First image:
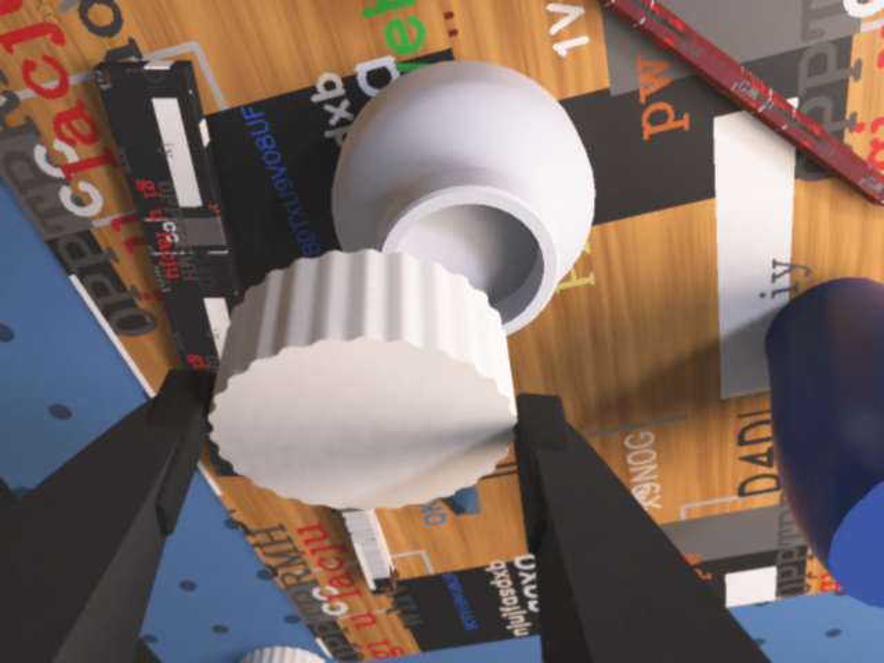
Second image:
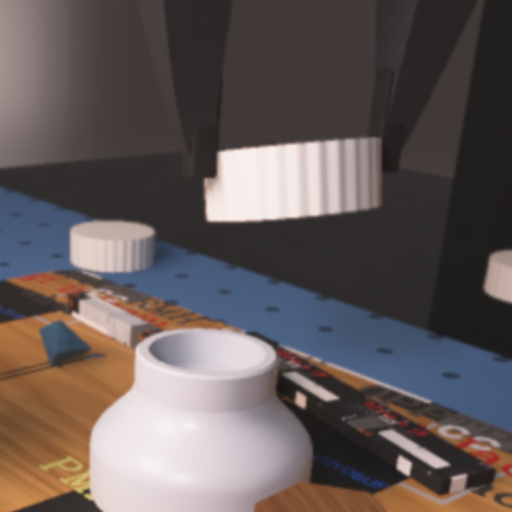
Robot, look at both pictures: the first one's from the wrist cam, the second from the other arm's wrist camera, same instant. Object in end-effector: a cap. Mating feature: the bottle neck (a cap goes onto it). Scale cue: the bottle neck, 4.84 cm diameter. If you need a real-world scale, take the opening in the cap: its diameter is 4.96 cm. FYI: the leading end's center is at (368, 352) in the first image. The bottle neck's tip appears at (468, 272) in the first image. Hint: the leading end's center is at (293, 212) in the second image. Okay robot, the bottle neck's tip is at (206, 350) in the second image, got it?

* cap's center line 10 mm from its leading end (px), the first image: (367, 393)
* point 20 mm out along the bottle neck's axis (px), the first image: (471, 317)
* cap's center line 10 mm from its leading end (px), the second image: (292, 179)
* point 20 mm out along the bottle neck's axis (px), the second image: (210, 293)
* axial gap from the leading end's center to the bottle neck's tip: 47.1 mm
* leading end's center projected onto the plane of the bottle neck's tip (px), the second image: (279, 353)
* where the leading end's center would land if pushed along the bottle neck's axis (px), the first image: (381, 236)
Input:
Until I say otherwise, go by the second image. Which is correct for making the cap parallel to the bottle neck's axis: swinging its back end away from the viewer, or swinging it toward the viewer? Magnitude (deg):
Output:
9° toward
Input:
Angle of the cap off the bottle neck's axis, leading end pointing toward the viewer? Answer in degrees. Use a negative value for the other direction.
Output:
+9
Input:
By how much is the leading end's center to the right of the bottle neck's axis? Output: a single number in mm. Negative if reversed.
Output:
+24.4
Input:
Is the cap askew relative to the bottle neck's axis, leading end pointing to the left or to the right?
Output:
right
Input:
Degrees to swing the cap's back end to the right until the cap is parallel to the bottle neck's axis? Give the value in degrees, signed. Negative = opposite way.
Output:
+8
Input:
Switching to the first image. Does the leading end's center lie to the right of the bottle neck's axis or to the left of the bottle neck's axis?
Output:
left
